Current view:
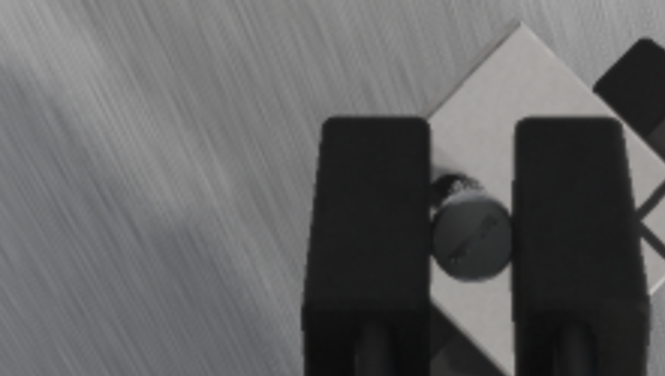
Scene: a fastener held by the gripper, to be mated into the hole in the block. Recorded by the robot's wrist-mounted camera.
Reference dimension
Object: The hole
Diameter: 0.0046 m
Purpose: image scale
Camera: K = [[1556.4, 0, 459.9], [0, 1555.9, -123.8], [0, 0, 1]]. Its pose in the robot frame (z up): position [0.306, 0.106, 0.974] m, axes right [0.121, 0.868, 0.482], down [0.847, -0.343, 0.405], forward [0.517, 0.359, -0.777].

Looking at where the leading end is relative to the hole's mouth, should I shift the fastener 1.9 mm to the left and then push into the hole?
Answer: Yes. It's already straight, so go ahead.
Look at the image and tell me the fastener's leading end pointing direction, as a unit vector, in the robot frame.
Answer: [0.58, 0.32, -0.75]
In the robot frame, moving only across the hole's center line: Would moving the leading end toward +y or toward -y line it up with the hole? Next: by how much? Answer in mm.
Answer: -y, 1.7 mm
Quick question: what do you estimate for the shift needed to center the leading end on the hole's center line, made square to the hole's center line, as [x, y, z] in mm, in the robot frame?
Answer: [-0.1, -1.7, -0.8]
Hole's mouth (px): [450, 196]
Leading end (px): [467, 195]
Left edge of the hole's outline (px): [428, 196]
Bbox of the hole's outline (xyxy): [428, 174, 471, 218]
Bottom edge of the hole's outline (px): [450, 218]
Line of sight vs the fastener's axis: 7.3 degrees
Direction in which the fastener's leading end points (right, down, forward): [-0.01, 0.08, 1.00]
